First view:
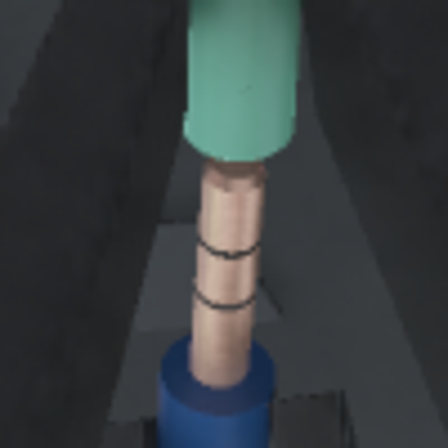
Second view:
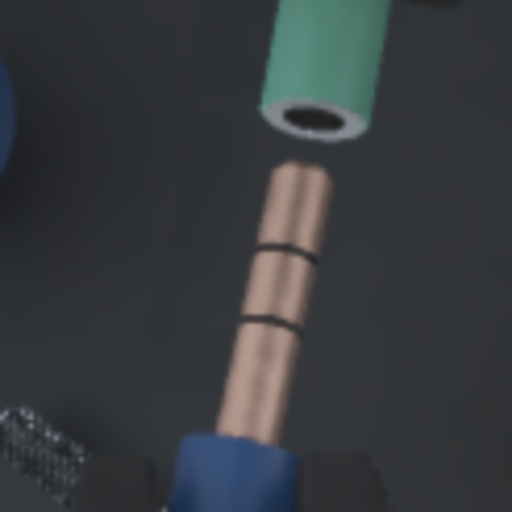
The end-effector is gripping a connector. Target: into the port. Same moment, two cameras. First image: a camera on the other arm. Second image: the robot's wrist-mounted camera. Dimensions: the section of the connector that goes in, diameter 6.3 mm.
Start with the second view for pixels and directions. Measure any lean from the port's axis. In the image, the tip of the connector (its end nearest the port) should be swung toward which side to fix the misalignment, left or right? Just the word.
left
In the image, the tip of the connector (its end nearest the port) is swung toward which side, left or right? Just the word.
right
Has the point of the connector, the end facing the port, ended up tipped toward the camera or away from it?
Away from it
